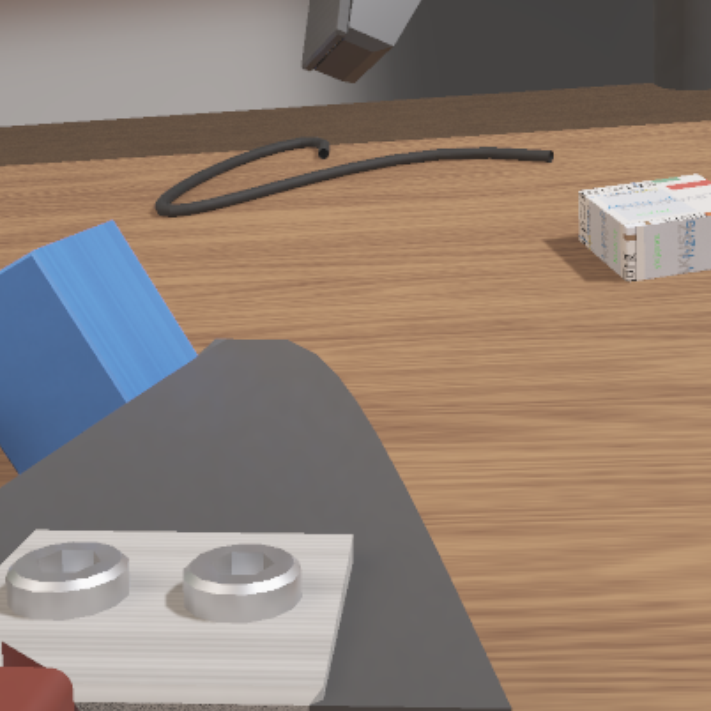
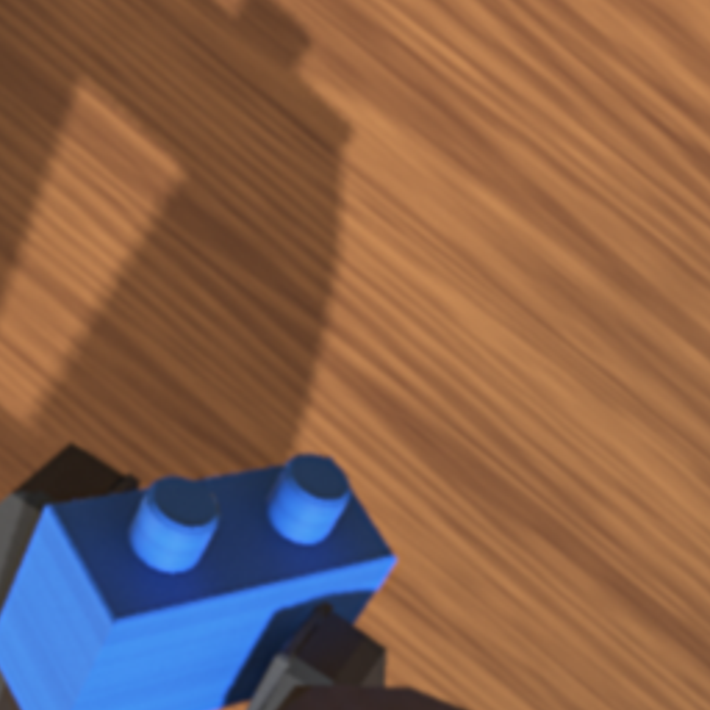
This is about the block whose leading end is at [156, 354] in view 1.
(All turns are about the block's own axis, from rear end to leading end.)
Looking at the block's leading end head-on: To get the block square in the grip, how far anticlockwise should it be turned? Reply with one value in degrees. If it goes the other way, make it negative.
+31

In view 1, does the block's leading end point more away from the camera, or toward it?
Away

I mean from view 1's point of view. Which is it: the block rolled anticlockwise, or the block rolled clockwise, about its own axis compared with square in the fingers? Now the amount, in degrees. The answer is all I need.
Anticlockwise, 31°

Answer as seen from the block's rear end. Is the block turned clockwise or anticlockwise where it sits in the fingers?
Anticlockwise

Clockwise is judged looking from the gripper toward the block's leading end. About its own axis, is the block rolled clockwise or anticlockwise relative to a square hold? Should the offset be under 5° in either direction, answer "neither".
Anticlockwise
